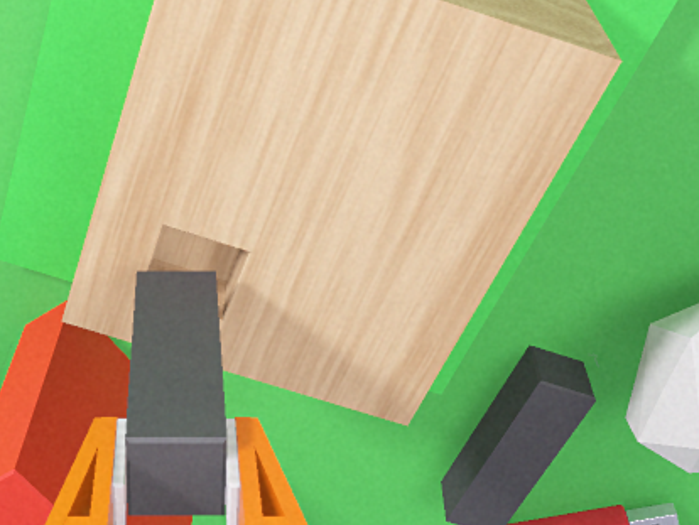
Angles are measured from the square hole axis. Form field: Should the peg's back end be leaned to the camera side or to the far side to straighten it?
The back end should be leaned 6° to the far side.

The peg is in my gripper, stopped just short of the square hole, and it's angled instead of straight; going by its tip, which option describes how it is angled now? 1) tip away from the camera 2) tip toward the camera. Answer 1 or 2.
1

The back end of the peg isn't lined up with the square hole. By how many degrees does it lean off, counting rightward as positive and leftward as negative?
+5°

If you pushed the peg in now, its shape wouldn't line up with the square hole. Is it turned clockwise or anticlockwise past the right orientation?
It's turned anticlockwise past it.

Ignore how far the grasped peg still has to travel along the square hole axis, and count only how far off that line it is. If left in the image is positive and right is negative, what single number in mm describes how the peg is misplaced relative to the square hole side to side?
+2.2 mm

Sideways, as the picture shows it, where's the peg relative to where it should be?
Too far left

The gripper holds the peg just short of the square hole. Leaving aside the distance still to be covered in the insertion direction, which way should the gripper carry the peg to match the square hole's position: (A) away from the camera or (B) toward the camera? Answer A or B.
B
